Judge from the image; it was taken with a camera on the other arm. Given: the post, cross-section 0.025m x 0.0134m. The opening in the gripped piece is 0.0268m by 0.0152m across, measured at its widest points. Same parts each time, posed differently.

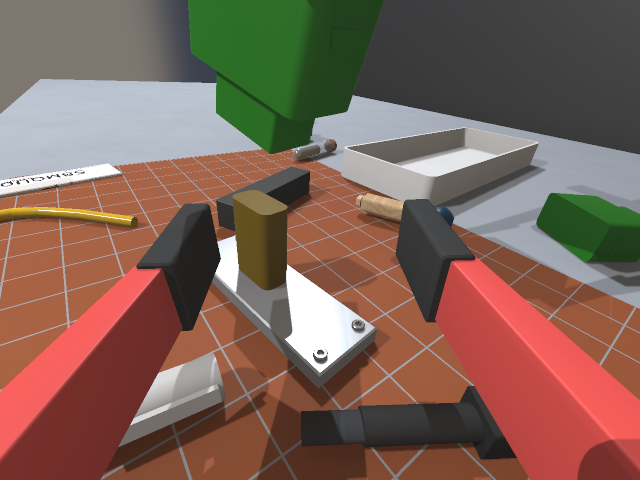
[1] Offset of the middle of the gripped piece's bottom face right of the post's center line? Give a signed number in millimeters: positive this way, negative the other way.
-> 2.1
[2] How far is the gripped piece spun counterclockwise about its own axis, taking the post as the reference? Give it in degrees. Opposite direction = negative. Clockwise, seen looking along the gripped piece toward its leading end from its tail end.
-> 5
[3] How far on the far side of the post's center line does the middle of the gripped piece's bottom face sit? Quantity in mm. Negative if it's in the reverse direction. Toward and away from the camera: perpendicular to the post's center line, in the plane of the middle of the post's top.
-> -4.2
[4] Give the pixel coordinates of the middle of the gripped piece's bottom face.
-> (262, 128)

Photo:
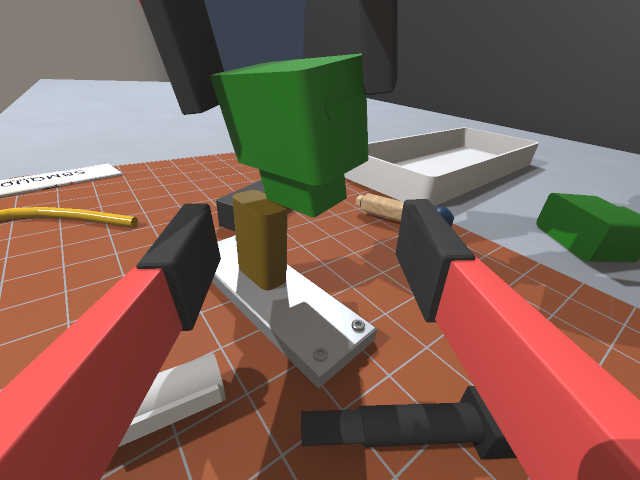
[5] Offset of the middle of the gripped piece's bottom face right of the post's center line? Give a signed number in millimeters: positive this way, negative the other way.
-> 18.6
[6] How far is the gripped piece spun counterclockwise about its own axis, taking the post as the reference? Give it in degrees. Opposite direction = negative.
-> 0
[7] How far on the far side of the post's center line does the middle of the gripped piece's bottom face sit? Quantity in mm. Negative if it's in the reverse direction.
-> -3.4
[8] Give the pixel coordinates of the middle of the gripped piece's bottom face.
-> (305, 198)

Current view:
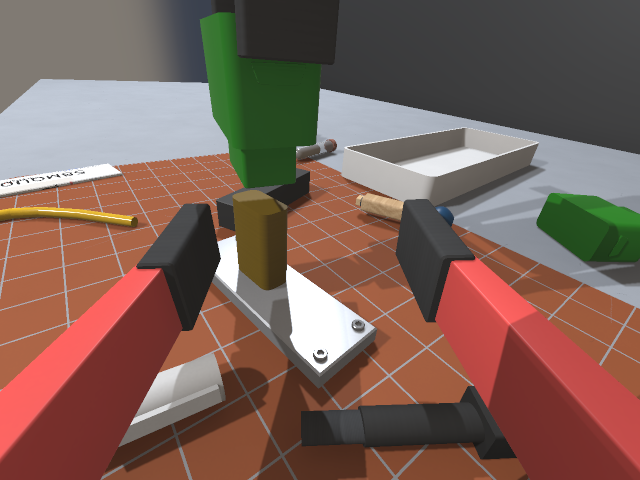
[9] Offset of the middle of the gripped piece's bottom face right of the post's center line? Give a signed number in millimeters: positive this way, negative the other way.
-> 1.0
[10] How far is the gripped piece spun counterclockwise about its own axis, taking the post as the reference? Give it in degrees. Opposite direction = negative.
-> -21
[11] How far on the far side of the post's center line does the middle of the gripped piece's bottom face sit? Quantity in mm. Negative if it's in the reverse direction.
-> -1.7
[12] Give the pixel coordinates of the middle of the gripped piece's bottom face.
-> (260, 171)

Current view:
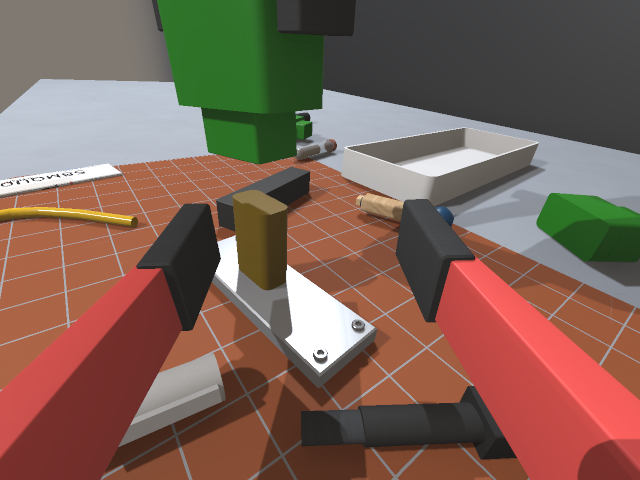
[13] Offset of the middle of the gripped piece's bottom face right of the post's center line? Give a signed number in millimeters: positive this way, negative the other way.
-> -2.1
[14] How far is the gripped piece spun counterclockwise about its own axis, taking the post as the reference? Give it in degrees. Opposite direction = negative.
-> 6
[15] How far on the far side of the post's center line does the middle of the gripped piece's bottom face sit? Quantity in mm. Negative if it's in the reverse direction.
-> -2.1
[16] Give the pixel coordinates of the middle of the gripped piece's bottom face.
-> (251, 154)

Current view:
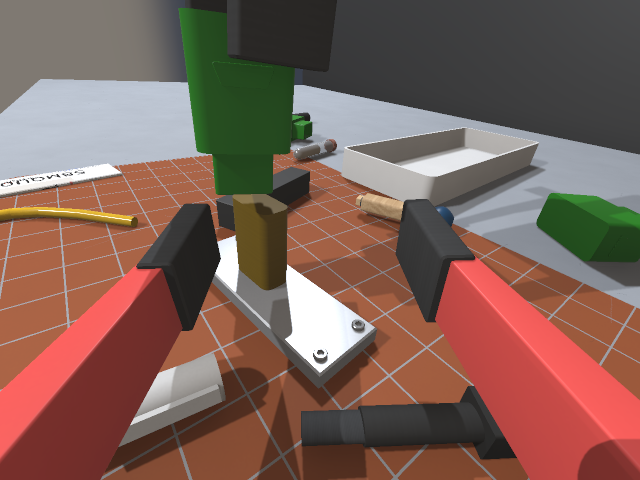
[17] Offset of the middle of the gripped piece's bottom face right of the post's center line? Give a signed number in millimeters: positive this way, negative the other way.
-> -6.2
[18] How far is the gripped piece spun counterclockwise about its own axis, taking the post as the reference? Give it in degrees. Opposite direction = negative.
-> -28
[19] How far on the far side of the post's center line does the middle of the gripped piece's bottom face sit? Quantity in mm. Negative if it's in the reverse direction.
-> -6.5
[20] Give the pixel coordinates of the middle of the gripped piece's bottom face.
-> (241, 178)
